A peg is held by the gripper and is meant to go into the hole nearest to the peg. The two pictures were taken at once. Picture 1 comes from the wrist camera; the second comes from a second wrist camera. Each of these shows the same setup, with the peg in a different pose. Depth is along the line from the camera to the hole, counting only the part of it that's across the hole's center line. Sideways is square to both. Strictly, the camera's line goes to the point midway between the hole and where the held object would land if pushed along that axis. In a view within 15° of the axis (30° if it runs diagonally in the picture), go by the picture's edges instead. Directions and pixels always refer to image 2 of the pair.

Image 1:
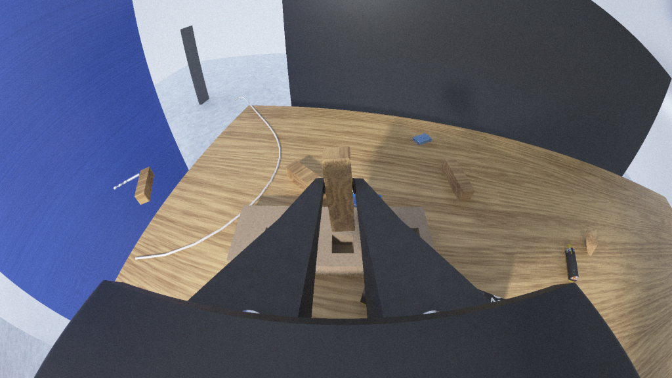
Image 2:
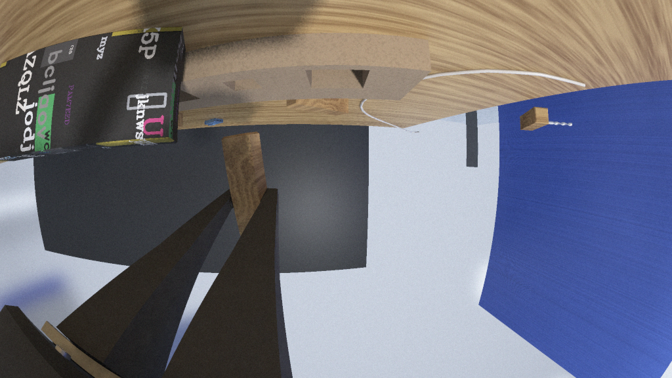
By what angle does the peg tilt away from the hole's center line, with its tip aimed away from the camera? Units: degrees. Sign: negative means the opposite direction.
-6

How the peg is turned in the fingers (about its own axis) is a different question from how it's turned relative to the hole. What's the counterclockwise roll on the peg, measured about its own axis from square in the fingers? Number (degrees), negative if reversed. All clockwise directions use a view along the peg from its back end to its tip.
0

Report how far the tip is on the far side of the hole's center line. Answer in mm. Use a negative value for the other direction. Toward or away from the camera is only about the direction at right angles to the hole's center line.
0
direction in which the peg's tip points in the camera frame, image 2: [-0.09, -0.96, -0.26]
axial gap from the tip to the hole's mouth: 28 mm

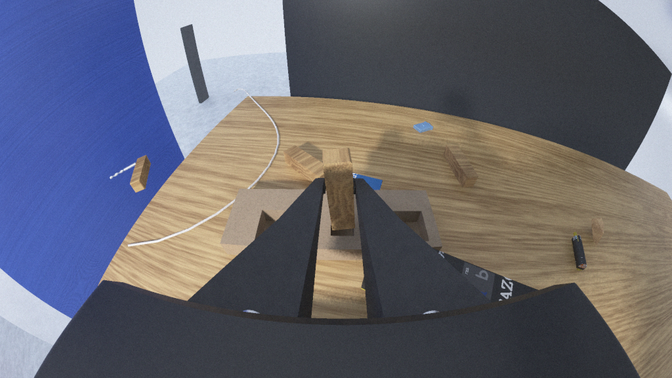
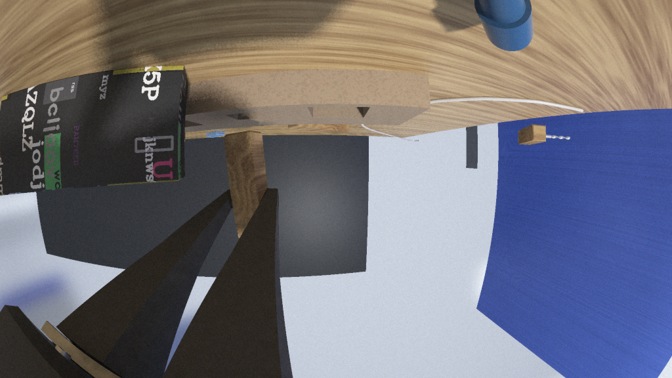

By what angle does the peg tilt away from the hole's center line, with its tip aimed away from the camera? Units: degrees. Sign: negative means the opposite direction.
-1

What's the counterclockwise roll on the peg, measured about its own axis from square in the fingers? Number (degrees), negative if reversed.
4

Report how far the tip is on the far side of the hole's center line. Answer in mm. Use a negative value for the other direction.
-3
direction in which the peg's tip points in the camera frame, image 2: [-0.08, -0.98, -0.17]
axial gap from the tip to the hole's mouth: 10 mm

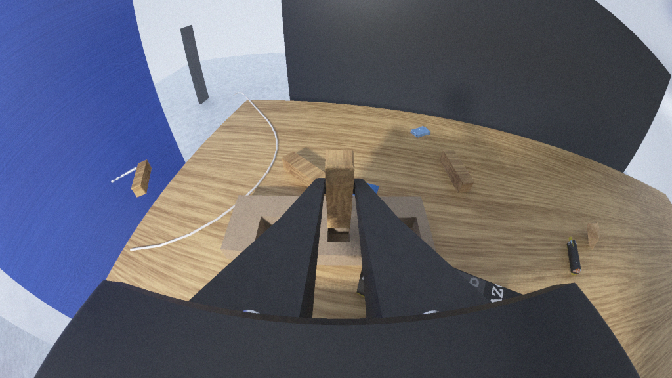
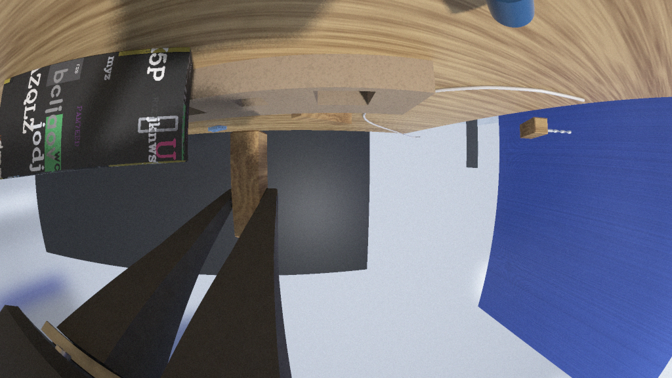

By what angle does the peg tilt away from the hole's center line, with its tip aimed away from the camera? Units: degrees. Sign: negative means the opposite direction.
0

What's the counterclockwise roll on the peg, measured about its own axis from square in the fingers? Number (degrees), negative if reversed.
0

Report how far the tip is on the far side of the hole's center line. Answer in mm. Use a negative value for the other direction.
0
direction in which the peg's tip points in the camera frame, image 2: [0.00, -0.99, -0.12]
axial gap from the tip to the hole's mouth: 17 mm
